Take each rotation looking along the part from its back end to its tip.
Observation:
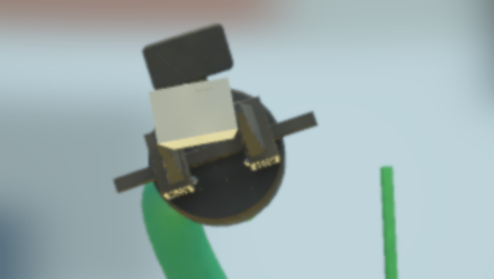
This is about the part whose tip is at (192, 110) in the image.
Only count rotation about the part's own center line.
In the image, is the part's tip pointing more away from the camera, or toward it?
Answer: Toward
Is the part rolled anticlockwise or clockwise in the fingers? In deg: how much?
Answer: Anticlockwise, 8 degrees
